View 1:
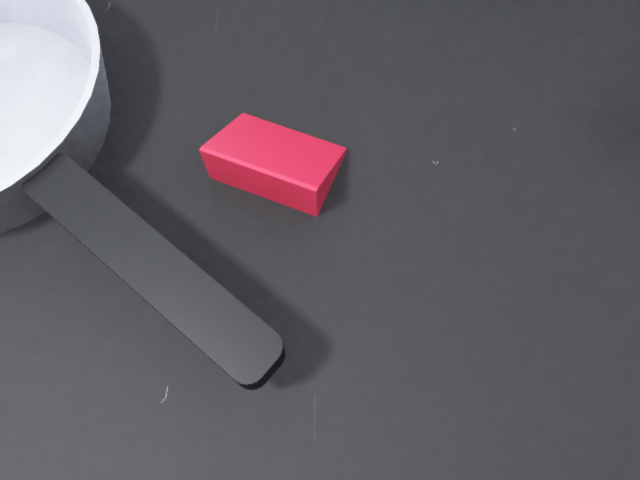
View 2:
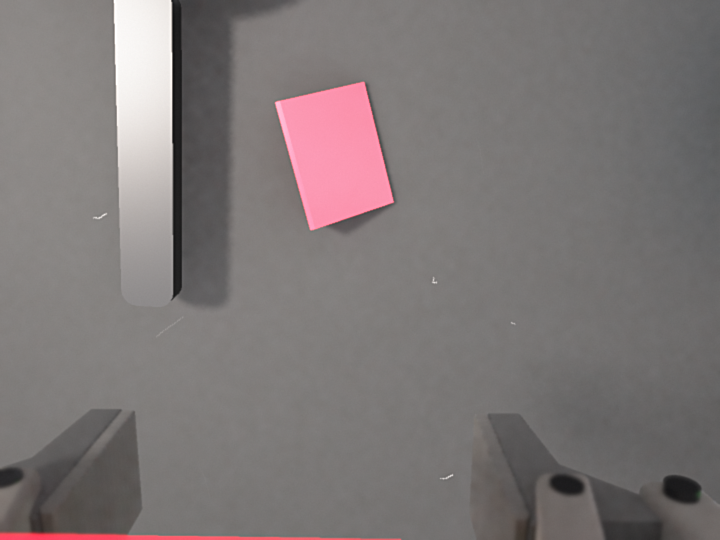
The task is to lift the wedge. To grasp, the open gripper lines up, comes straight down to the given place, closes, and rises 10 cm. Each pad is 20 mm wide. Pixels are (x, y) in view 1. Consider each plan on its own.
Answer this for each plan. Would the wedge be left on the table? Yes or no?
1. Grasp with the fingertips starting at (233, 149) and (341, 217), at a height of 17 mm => Yes
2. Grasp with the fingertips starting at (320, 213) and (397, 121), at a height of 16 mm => Yes
